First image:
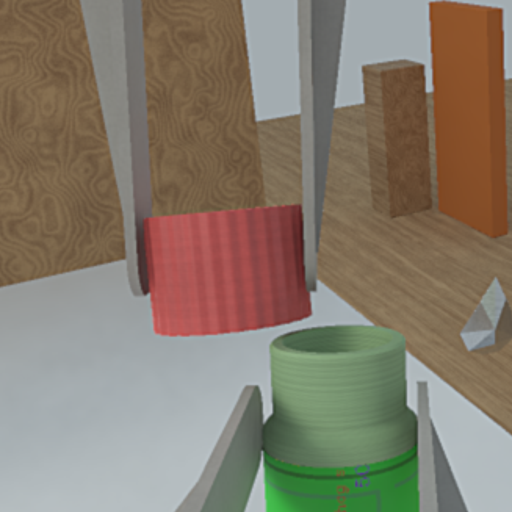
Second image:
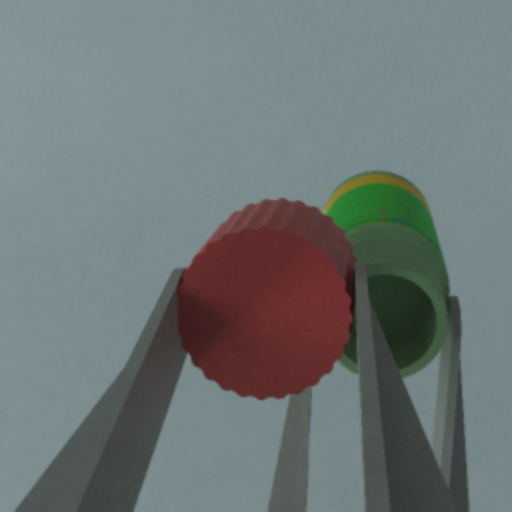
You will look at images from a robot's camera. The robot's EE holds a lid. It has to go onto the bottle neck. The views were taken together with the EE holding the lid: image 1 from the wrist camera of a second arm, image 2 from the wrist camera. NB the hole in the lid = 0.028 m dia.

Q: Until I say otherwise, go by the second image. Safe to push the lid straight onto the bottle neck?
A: Not yet. Swing the lid's tail end 4° right and 4° away from the camera, pivoting on its leading end. Move the lid 22.2 mm right and 10.5 mm away from the camera. Then push it straight on.
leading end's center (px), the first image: x=234, y=322
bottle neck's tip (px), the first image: x=337, y=339
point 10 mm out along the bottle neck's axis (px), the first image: x=335, y=289
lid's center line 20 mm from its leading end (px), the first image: x=225, y=226
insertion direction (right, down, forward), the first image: [0.02, 0.99, 0.12]
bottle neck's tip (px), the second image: x=385, y=323
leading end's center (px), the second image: x=280, y=274
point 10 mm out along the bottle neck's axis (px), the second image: x=387, y=345
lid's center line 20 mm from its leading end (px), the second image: x=265, y=308
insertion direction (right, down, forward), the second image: [-0.01, -0.18, 0.98]
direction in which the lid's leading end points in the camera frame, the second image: [0.05, -0.11, 0.99]
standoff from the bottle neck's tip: 1.7 mm
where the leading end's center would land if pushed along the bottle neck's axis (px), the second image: x=281, y=271
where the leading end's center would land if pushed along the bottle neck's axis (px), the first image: x=235, y=330

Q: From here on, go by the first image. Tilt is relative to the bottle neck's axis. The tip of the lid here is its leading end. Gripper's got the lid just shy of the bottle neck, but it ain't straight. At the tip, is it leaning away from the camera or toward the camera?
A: Toward

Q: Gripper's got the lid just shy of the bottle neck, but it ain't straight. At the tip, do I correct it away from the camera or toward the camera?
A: Away

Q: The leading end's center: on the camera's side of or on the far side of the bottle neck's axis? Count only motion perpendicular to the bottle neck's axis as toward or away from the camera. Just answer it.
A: far side
